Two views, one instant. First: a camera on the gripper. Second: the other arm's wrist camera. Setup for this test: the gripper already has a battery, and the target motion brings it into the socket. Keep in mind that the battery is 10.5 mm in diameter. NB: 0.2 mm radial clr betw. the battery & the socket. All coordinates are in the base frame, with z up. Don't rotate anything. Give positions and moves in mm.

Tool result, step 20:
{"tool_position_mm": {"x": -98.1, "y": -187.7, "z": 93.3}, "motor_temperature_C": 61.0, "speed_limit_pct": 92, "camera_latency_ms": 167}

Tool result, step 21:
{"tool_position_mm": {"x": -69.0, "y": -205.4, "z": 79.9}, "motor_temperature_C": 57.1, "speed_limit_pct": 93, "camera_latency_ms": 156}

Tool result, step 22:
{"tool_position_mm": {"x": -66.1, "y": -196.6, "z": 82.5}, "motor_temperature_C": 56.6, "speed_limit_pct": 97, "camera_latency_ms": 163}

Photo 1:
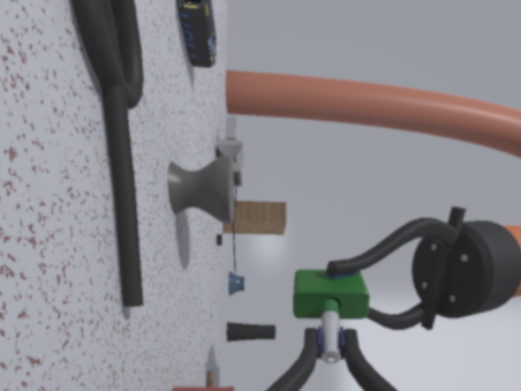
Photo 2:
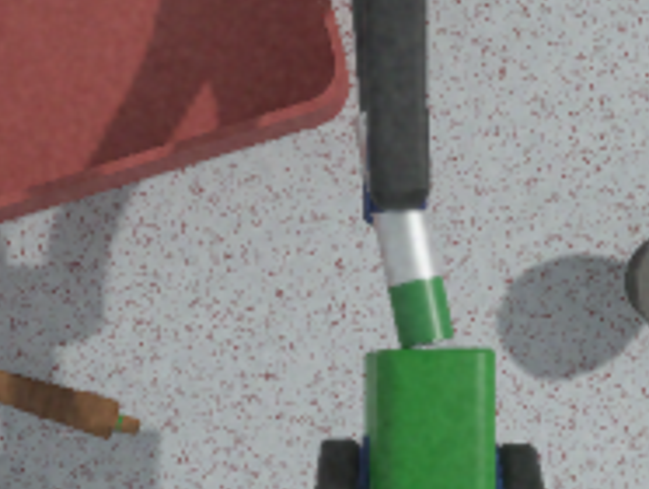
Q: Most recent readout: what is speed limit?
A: 97%
